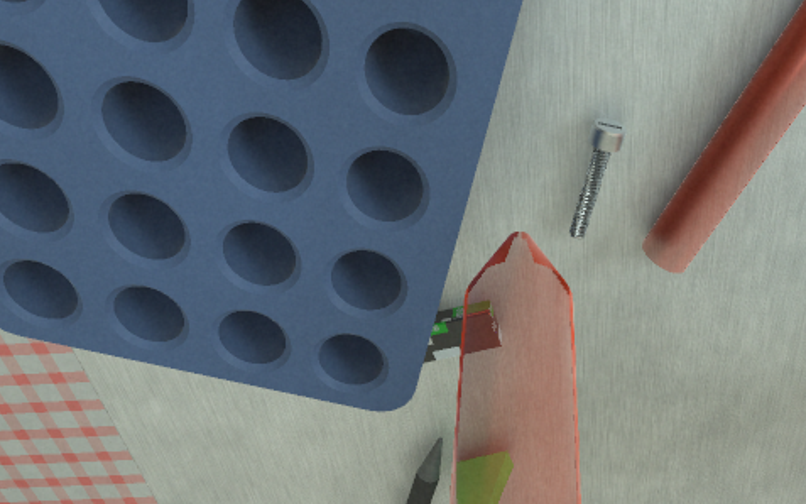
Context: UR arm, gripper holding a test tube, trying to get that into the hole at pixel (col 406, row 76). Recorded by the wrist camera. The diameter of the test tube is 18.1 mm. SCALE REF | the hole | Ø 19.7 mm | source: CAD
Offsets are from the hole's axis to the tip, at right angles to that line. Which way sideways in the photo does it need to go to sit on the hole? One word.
left

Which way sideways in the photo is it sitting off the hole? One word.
right

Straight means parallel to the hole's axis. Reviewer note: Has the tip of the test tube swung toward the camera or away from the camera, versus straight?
The tip has swung 6° toward the camera.
